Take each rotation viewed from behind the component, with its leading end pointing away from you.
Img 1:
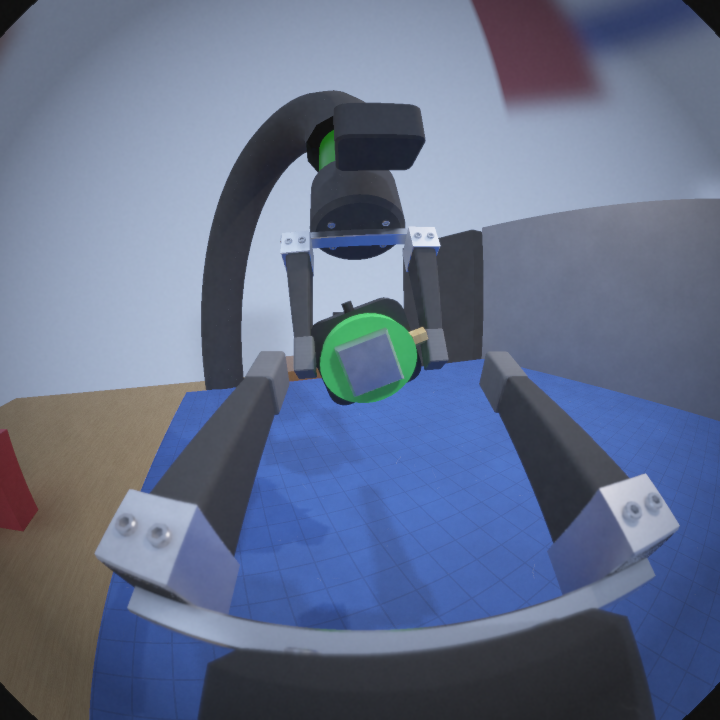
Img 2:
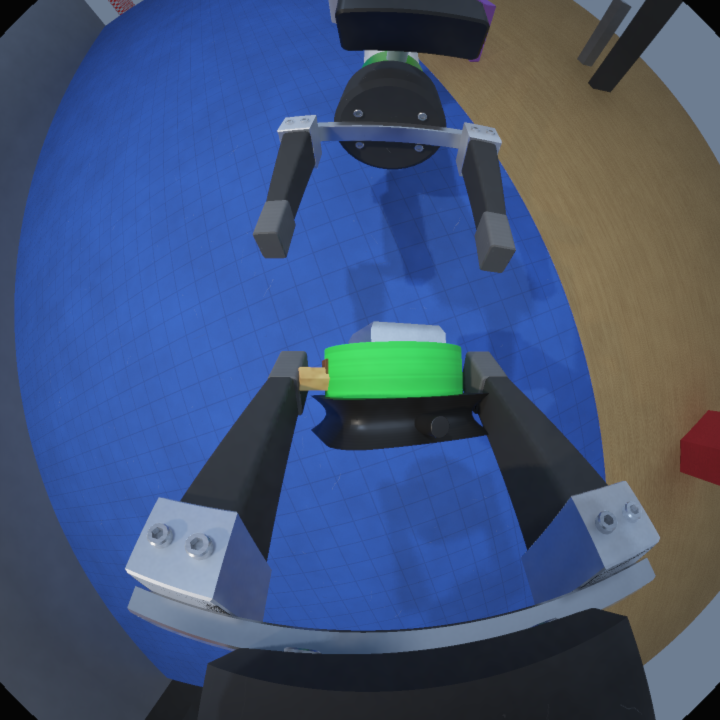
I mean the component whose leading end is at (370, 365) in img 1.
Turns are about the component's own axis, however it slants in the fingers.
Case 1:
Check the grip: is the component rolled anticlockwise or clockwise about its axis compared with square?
Clockwise

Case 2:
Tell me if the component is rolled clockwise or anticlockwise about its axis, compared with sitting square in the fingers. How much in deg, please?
18° clockwise
